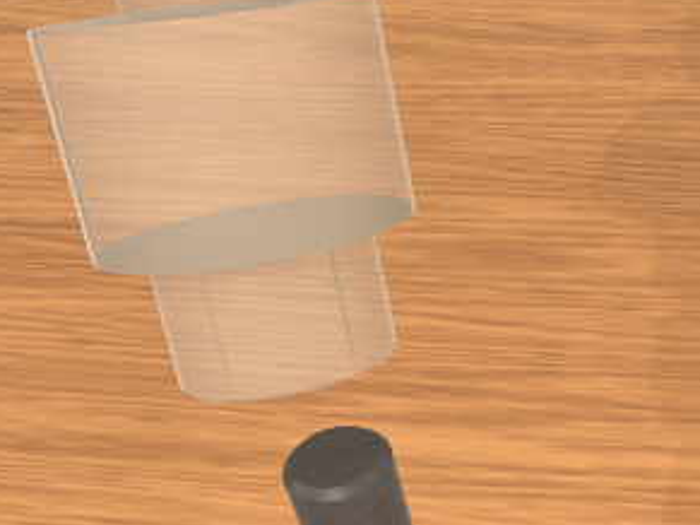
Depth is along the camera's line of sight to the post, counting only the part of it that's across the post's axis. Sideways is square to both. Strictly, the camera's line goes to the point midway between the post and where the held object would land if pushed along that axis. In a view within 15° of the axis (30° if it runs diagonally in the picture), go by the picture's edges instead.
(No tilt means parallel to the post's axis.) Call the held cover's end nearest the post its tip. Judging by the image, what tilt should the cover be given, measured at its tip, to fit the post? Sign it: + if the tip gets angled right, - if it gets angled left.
4.5°
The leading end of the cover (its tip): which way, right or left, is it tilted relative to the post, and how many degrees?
Left, 4.5°
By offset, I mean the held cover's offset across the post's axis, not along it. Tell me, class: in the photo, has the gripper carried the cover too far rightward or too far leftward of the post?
It has carried it too far leftward.
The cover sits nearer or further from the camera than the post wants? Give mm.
Further, 1 mm.
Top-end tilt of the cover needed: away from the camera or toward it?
The top end needs tilting 20.3° toward the camera.
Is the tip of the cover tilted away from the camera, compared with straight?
No
